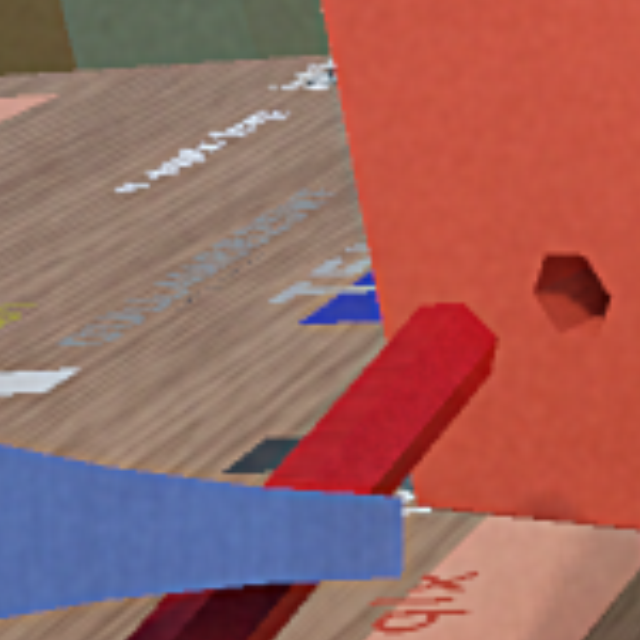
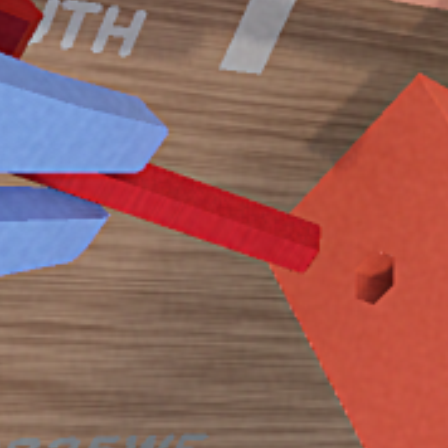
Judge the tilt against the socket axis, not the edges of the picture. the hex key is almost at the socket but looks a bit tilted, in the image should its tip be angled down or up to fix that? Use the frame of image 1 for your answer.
its tip should be angled down.

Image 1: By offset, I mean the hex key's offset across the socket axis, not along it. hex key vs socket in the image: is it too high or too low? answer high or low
high

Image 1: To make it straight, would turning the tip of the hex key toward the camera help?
Yes

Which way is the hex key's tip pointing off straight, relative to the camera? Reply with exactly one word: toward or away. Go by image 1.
away

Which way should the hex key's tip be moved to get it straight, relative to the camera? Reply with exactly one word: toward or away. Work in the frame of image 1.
toward
